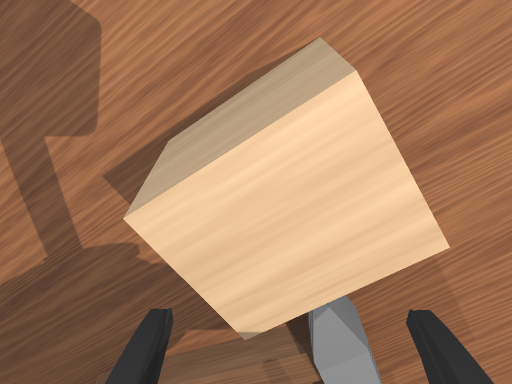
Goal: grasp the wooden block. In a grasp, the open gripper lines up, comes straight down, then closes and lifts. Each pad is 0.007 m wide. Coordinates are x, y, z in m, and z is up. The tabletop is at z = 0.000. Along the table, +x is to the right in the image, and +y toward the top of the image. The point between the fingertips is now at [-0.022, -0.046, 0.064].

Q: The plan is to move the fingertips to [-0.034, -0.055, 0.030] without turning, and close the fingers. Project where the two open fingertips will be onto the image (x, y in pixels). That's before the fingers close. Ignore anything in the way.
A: [162, 269] and [347, 269]

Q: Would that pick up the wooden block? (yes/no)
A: no

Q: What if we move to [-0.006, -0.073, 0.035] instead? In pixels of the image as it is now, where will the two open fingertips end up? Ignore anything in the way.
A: [227, 307] and [407, 308]

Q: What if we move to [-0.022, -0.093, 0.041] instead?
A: [194, 350] and [370, 352]

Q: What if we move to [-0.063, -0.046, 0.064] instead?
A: [55, 313] and [288, 314]

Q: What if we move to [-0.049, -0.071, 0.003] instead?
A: [149, 258] and [304, 259]

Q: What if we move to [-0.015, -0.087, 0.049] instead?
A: [205, 357] and [392, 358]

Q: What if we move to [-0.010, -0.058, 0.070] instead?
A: [205, 355] and [439, 357]
